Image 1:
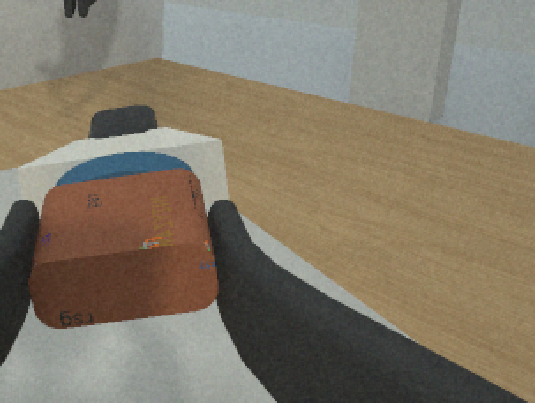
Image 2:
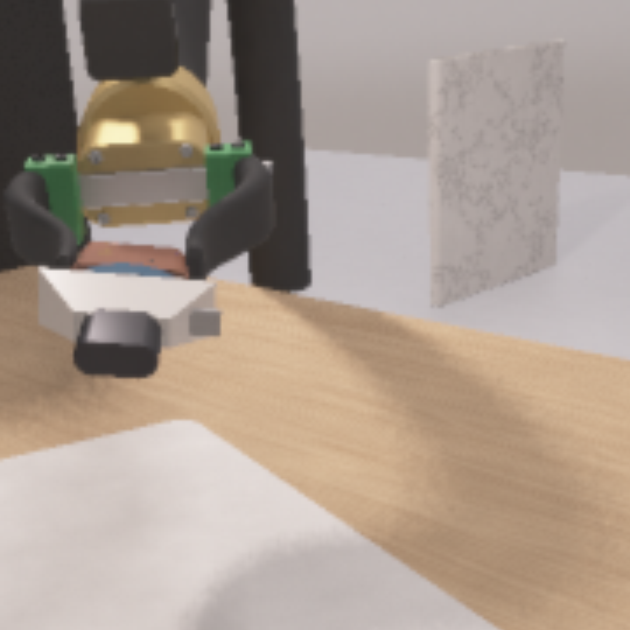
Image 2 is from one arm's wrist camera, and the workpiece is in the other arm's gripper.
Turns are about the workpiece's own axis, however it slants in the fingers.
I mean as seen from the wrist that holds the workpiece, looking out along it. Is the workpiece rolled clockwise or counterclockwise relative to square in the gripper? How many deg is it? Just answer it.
9 deg counterclockwise
